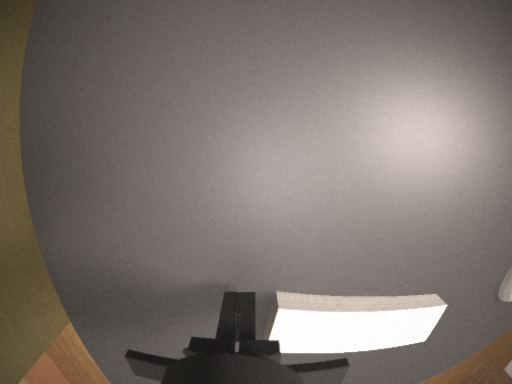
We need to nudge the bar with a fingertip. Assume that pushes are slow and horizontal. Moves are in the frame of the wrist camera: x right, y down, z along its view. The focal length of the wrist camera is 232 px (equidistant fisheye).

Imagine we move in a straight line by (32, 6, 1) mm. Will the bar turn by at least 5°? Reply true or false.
false
